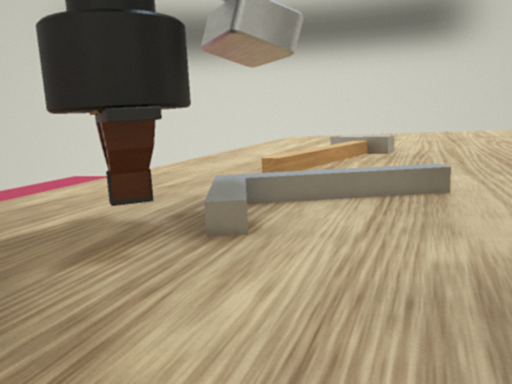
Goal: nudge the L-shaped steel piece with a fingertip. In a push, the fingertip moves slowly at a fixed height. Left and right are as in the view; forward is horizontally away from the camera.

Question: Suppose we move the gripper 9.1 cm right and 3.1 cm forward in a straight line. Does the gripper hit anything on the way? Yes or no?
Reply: Yes
